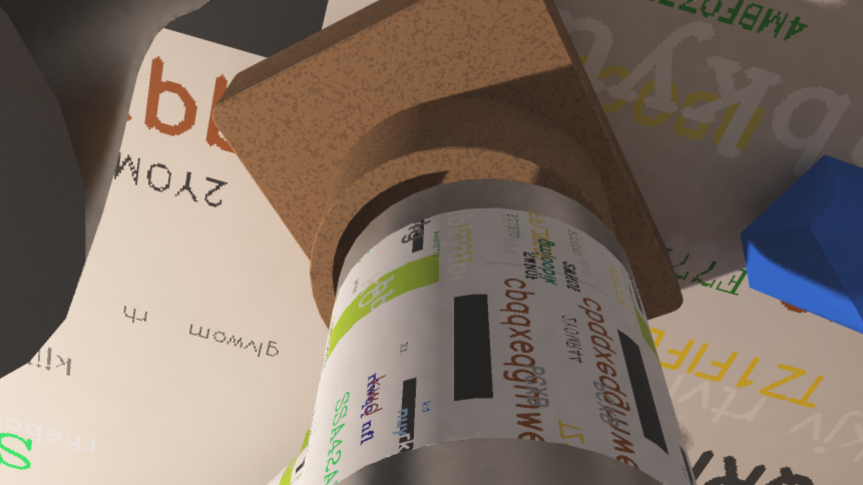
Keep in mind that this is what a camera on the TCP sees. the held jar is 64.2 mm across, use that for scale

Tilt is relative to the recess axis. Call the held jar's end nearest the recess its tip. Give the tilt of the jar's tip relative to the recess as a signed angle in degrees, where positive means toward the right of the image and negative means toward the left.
-2°

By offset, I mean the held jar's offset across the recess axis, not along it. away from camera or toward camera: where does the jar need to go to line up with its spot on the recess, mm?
away from camera, 15.7 mm

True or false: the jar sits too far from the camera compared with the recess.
False

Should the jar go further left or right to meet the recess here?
left
